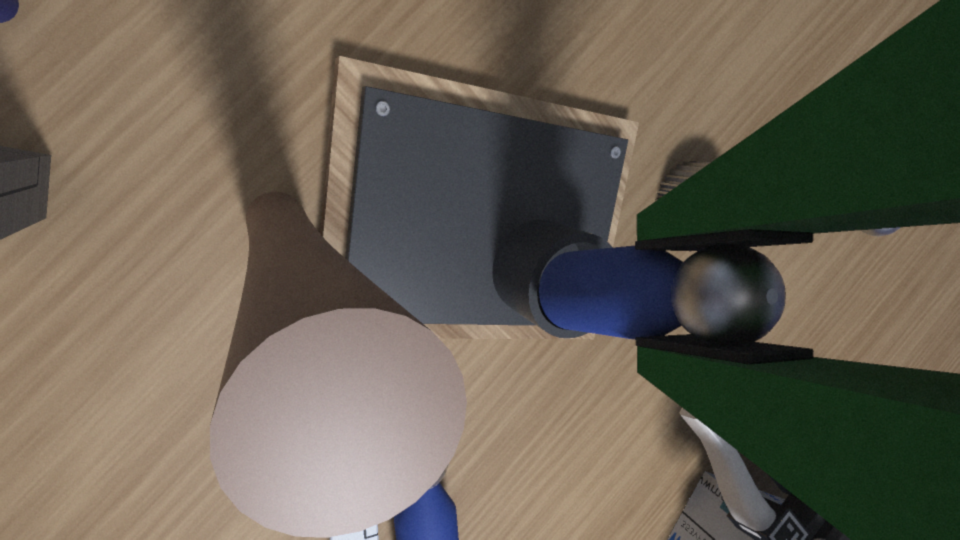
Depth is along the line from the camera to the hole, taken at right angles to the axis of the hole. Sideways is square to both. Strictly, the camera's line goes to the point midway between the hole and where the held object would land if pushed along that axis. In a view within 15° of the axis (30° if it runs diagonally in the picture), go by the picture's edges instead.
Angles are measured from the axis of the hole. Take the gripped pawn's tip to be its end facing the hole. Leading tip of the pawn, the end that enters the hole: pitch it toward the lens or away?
Toward the lens
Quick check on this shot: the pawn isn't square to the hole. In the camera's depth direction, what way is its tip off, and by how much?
Away from the camera, 6.5°
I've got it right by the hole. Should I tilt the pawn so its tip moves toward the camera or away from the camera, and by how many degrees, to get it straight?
Tip toward the camera, 6.5°
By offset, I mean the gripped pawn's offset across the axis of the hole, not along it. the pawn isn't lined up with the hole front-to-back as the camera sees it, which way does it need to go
back, away from the camera
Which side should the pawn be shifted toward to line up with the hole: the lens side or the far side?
the far side
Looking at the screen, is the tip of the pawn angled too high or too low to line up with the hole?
Too low
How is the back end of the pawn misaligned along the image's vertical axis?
Tilted up
